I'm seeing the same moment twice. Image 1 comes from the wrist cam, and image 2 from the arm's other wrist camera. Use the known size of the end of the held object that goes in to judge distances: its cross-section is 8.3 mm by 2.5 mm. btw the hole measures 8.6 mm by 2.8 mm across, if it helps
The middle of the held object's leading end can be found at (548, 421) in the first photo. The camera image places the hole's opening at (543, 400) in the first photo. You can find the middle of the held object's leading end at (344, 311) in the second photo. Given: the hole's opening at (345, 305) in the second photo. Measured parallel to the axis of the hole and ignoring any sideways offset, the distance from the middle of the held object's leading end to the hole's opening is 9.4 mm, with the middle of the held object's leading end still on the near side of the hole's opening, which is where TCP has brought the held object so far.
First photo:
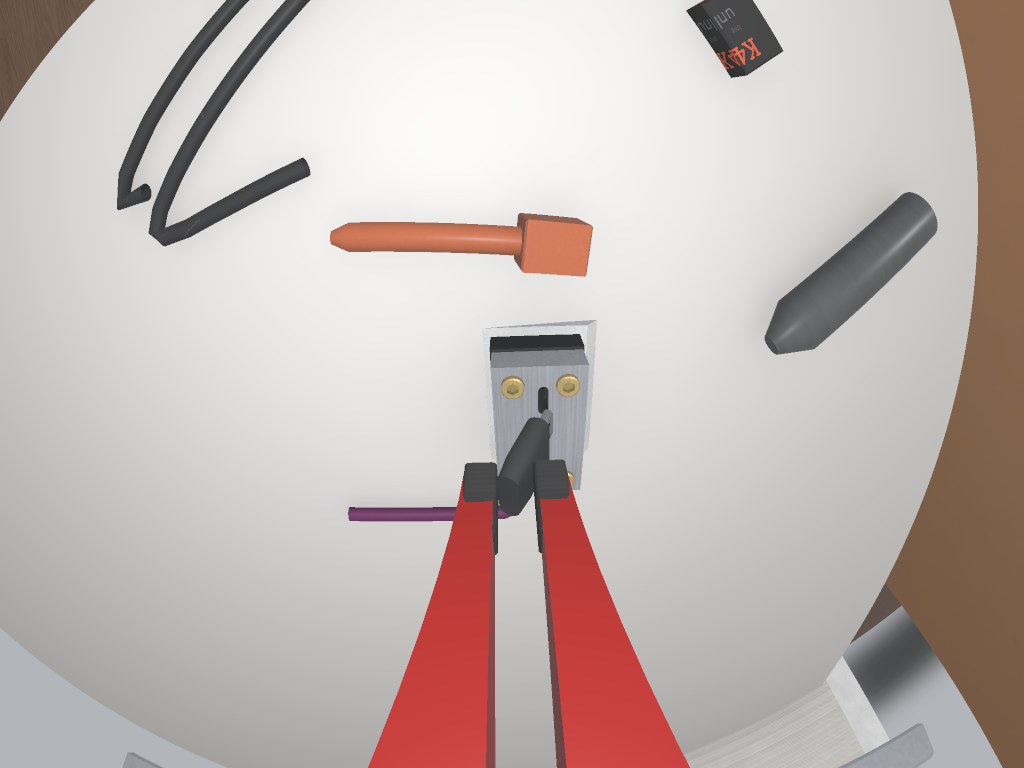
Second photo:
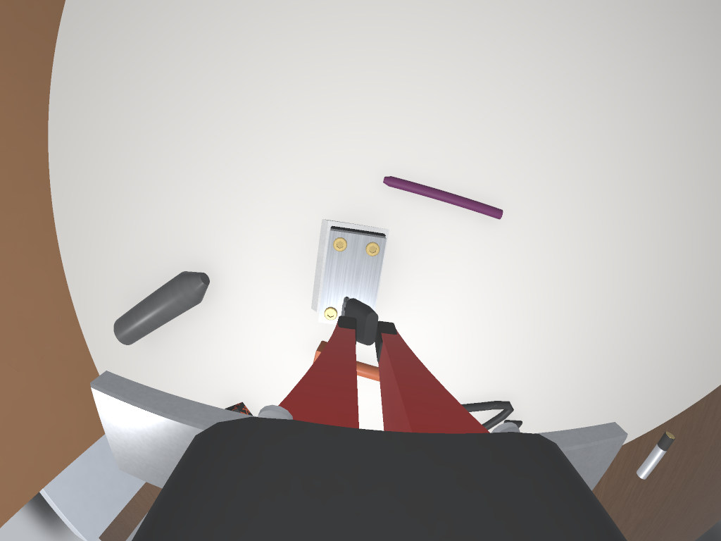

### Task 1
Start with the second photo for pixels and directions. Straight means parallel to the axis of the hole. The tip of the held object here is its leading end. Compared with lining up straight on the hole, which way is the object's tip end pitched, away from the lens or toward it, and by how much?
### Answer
Away from the lens, 6°

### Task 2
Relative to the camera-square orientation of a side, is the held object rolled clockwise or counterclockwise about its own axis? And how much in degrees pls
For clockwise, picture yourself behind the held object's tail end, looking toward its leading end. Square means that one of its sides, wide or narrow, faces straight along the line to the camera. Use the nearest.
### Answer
counterclockwise, 30°

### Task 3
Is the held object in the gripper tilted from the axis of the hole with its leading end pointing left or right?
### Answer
left

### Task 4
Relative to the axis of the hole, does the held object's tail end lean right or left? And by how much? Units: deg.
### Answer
right, 24°

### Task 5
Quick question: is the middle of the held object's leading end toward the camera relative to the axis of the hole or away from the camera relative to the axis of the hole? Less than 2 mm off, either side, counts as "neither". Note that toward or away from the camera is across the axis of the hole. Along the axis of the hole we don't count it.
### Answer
neither

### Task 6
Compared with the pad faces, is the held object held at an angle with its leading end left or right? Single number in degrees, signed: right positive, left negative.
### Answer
-24
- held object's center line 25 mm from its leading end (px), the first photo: (510, 494)
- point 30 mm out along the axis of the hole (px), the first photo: (554, 474)
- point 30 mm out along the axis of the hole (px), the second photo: (343, 331)
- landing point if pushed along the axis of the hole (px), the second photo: (344, 304)
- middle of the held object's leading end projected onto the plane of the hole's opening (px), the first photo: (545, 401)

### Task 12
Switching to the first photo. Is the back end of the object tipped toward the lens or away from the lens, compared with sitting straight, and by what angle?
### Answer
Away from the lens, 4°

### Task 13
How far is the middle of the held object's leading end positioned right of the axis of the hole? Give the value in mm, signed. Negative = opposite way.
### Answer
0.5

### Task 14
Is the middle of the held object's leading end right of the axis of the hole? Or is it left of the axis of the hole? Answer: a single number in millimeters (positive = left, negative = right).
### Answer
-0.5
